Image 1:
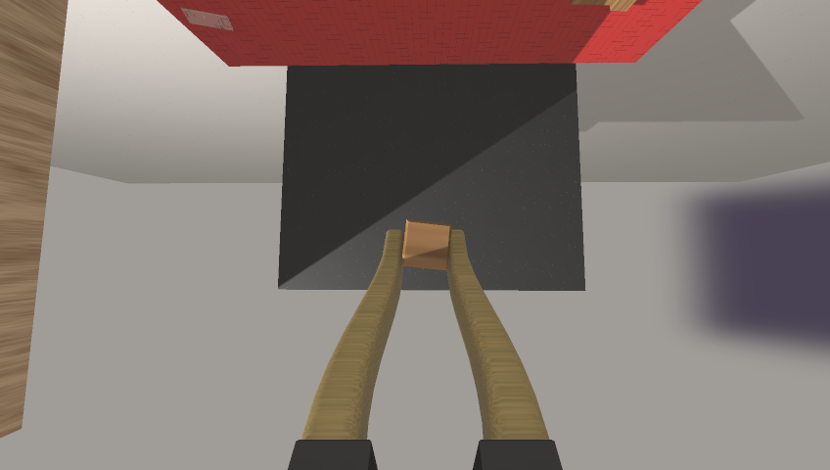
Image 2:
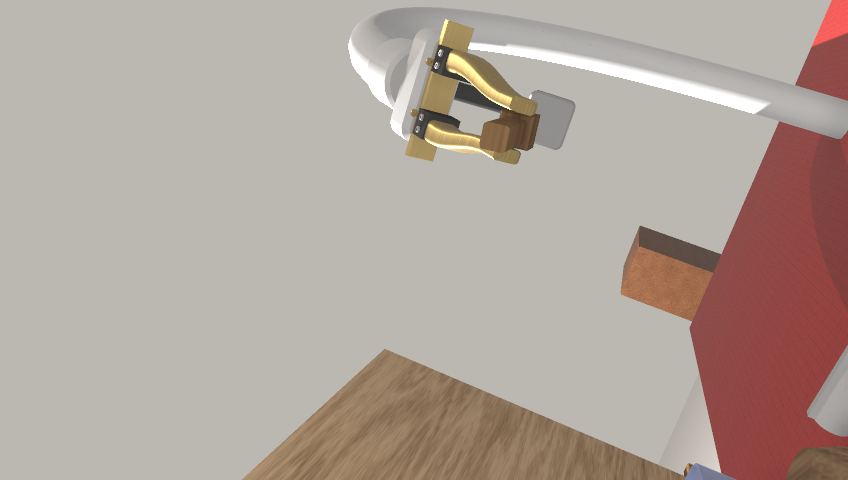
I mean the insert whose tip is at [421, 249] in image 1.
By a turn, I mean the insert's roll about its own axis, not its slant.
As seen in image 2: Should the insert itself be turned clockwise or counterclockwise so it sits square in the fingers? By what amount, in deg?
6° clockwise

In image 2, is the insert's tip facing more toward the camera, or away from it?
toward
